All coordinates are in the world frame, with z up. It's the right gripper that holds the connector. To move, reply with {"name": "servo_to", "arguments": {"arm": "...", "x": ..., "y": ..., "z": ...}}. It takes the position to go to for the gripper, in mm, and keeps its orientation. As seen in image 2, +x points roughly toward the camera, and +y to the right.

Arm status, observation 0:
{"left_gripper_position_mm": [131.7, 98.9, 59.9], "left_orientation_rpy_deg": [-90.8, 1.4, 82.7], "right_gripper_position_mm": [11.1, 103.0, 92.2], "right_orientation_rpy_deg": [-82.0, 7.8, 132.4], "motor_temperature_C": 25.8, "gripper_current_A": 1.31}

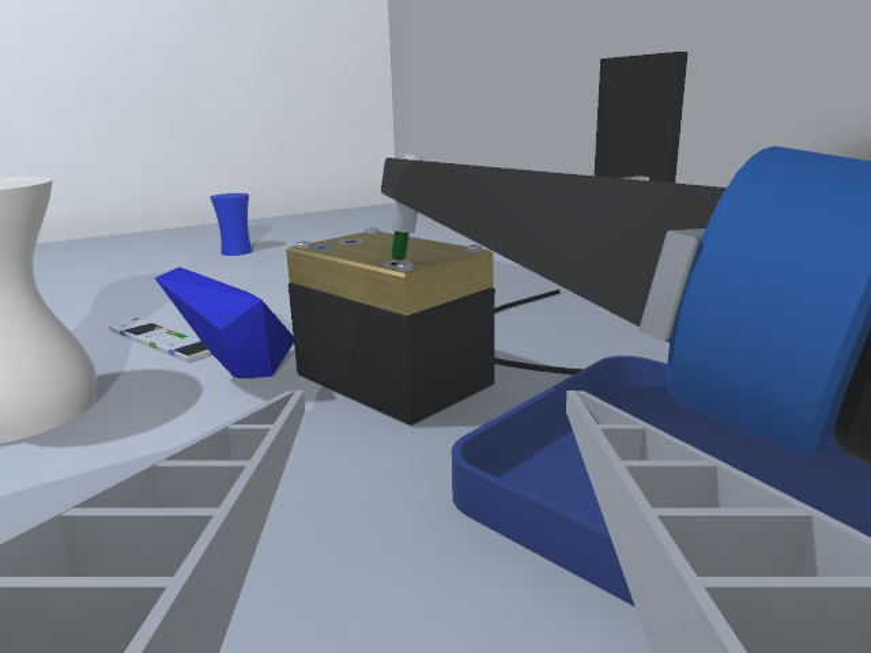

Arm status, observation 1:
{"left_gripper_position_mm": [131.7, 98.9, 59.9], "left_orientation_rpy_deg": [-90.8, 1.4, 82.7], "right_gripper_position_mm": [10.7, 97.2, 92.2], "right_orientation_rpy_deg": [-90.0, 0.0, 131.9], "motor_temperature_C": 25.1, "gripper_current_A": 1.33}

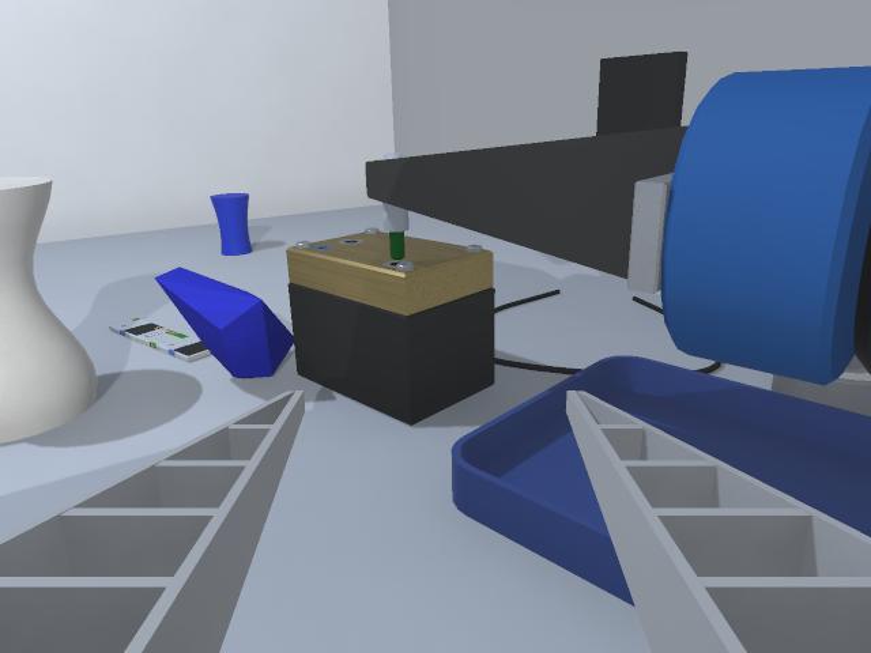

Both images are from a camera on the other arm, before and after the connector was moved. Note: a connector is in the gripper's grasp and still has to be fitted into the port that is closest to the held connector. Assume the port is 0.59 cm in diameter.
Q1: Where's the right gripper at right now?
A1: [10.7, 97.2, 92.2]
